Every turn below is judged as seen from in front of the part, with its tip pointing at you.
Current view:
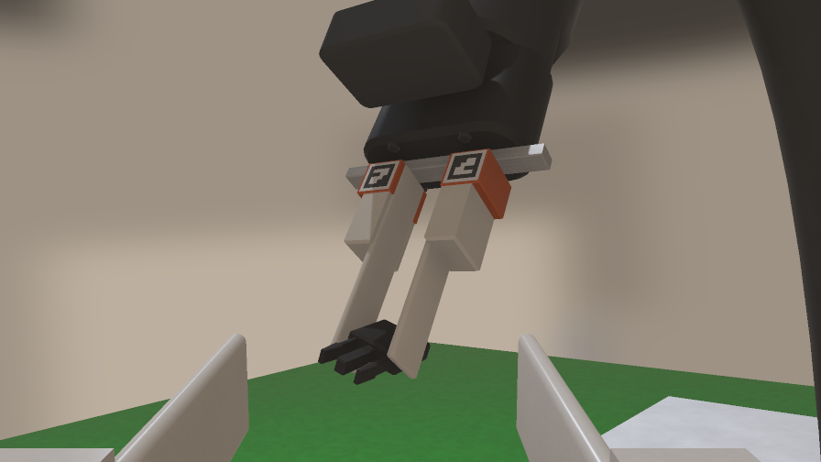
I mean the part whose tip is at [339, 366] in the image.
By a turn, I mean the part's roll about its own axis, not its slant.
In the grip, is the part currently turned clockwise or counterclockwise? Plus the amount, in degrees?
24 degrees clockwise
